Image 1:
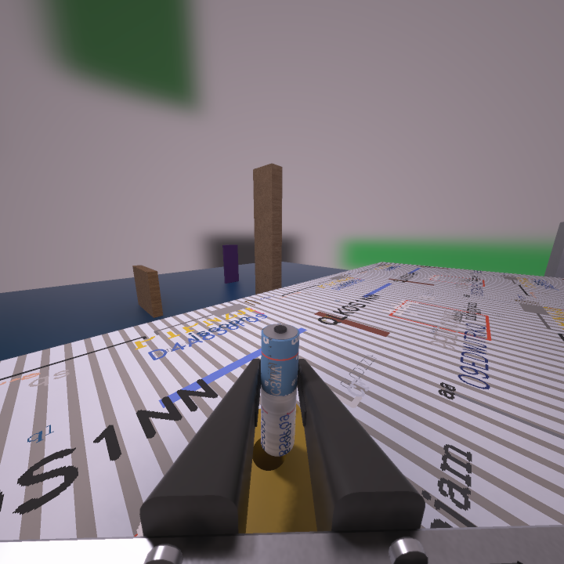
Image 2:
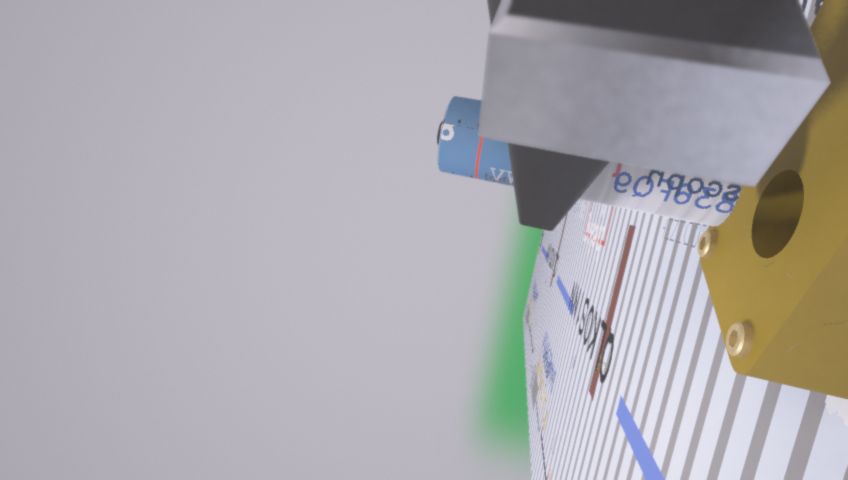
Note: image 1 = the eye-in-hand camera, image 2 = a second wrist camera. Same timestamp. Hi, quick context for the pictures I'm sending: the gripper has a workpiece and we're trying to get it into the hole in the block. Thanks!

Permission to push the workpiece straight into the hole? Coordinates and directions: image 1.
No. Move the workpiece 4 mm left and 1 mm farther from the camera. Then push it straight in.
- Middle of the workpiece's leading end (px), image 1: [277, 439]
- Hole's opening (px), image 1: [269, 451]
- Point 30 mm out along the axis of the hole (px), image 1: [268, 393]
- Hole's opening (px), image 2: [775, 214]
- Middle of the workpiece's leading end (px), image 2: [727, 186]
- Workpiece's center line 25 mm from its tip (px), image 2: [580, 159]
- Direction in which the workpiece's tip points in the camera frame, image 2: [0.96, 0.22, -0.17]
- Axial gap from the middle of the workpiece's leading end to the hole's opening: 8 mm
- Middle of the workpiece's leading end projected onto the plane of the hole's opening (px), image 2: [775, 194]
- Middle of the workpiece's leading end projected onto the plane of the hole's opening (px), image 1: [277, 453]
